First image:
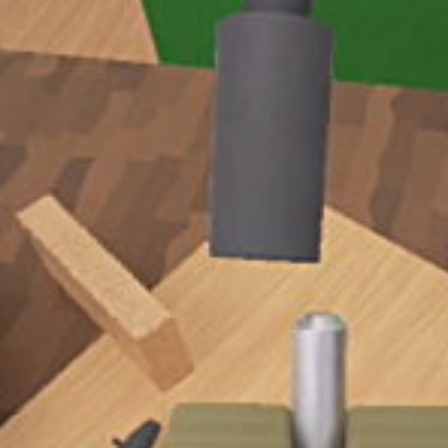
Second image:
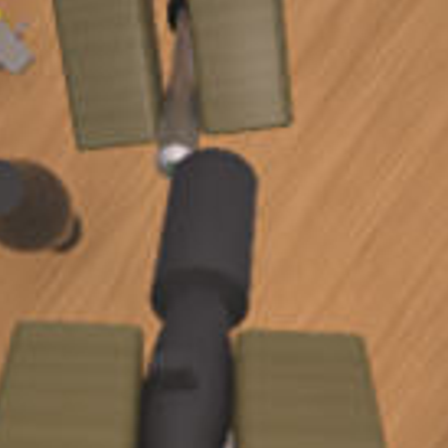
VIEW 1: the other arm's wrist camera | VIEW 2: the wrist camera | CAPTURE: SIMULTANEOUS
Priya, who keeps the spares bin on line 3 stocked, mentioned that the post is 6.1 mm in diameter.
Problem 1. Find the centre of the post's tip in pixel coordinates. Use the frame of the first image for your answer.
(319, 313)
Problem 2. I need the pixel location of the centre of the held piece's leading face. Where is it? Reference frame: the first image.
(264, 260)
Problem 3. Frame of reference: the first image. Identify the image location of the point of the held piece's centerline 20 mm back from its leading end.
(274, 57)
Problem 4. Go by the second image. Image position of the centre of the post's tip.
(175, 169)
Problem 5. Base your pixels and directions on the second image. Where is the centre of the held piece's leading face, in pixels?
(214, 182)
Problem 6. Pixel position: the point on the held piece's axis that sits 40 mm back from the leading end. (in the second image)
(183, 428)
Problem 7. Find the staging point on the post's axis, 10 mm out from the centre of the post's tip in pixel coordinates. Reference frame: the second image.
(170, 211)
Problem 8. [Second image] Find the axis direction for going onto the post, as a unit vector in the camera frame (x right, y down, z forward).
[0.05, -0.70, 0.71]
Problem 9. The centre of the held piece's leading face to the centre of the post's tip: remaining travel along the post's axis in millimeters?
5.7 mm
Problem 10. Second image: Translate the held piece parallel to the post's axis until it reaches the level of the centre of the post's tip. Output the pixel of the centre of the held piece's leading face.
(215, 159)
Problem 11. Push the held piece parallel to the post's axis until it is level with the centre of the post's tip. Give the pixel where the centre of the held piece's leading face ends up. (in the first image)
(264, 314)
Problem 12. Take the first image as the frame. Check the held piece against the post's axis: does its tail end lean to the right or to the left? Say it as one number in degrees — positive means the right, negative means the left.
3
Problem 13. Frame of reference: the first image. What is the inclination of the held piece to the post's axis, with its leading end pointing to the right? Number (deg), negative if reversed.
-3
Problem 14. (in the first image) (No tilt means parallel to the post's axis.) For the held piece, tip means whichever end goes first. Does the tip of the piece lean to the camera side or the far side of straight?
It leans to the camera side, by 4°.
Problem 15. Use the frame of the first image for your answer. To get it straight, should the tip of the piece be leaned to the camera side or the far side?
Lean it 4° to the far side.
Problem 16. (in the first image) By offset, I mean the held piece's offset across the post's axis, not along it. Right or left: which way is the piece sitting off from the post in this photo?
left
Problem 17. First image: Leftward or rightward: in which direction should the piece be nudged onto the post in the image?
Rightward
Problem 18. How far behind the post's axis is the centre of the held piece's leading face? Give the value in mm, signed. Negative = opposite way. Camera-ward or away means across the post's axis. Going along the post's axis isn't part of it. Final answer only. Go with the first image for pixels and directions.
-0.7
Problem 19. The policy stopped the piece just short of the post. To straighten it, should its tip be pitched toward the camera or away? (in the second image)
Its tip should be pitched away from the camera.
